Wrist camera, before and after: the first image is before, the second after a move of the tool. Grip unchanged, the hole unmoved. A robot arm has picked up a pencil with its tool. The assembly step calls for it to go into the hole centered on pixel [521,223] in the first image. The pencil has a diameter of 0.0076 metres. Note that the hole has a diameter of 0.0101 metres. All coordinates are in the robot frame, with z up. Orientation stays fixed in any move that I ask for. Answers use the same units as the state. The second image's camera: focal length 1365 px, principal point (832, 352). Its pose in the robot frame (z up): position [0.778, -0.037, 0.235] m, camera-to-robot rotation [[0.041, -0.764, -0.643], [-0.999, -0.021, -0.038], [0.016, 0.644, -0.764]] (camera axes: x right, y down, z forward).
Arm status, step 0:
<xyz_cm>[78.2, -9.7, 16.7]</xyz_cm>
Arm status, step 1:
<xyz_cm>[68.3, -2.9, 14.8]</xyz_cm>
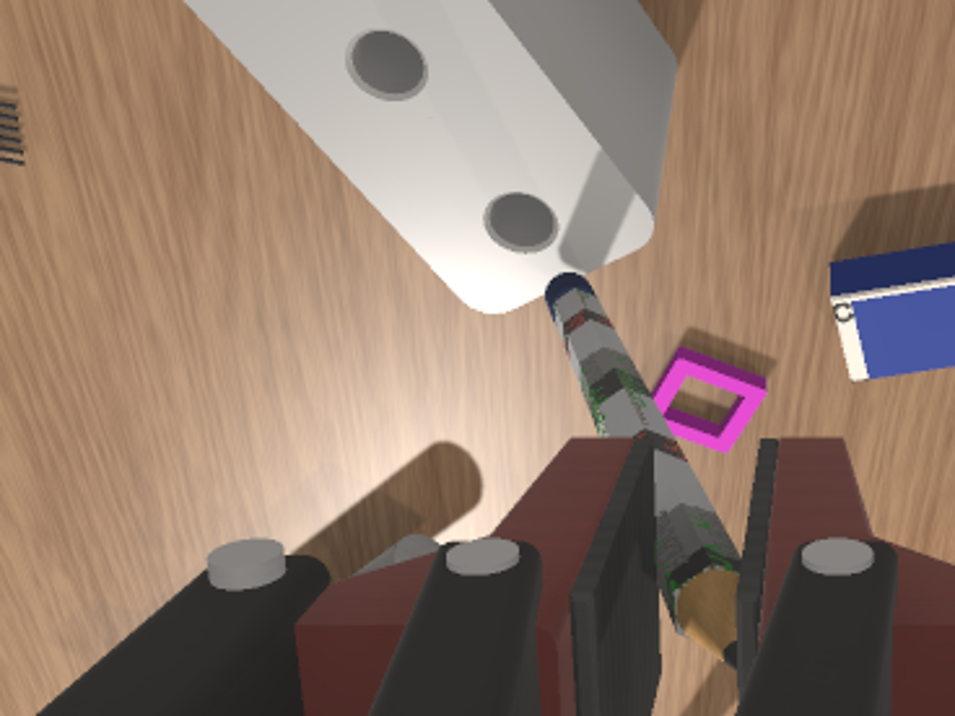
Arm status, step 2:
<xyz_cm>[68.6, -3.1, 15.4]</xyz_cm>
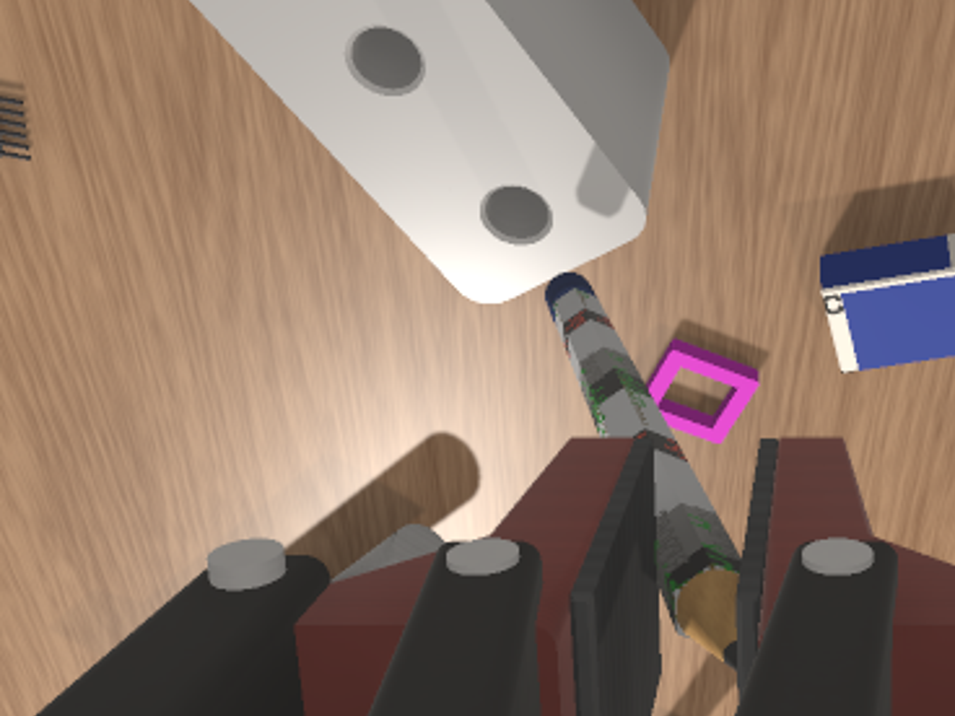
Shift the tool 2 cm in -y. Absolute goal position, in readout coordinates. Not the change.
[68.6, -5.1, 15.4]
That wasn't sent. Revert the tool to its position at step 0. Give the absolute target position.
[78.2, -9.7, 16.7]
